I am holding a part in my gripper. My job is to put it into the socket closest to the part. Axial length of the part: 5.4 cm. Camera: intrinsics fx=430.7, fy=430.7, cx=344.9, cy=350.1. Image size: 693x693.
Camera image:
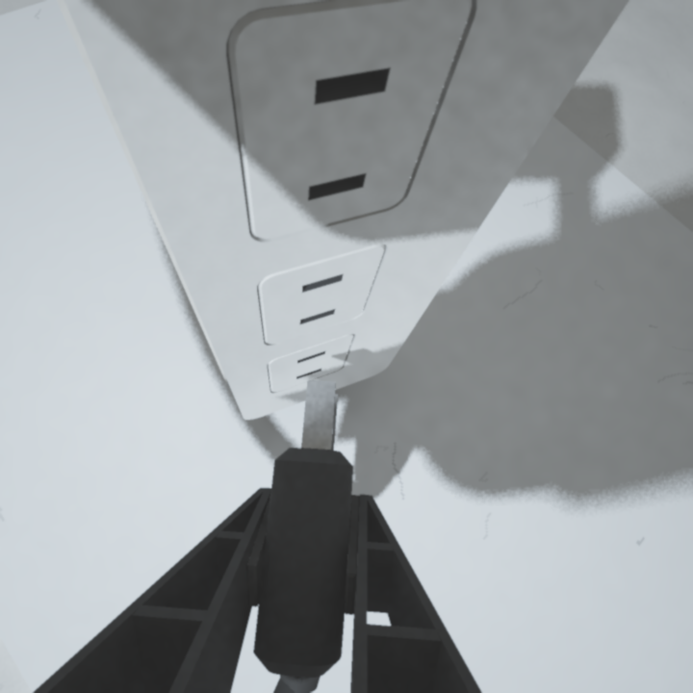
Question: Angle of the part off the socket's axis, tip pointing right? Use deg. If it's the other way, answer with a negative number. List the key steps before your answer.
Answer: Tip at (323, 387)
50 mm back along its center line: (304, 628)
If it were straight, that would be at (413, 609)
The difference has a component of 110.3 px left
At about 5.0 px/mm, that's 110.3 / 5.0 = 22.1 mm
Its back end leans asin(22.1 / 50) = 26° that way, so its tip points right
=> 26
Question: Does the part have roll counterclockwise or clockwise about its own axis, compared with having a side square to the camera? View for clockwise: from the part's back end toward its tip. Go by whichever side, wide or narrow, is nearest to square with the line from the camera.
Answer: counterclockwise
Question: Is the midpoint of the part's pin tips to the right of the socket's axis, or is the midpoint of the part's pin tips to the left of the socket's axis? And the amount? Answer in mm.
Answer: right, 1.1 mm
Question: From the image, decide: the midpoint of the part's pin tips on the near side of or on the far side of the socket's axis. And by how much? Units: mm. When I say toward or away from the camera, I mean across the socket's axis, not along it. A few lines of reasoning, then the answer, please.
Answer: Tip at (323, 387), socket at (310, 365)
Gap along the axis ≈ 7.8 mm
Pushed straight in, it lands at (312, 358)
Its miss has a component of 6.5 px to the near side
Scale that way ≈ 1.21 px/mm
Offset = 6.5 / 1.21 = 5.4 mm
=> near side, 5.4 mm
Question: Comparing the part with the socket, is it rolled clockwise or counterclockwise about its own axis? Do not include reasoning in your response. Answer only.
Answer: counterclockwise
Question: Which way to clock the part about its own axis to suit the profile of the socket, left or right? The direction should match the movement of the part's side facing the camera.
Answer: right
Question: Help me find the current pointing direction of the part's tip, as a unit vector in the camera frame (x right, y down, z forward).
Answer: [0.07, -0.96, 0.29]
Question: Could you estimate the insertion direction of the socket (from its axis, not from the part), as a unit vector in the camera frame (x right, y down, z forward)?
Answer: [-0.38, -0.88, 0.29]
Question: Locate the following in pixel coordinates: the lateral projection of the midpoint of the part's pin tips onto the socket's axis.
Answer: (321, 393)
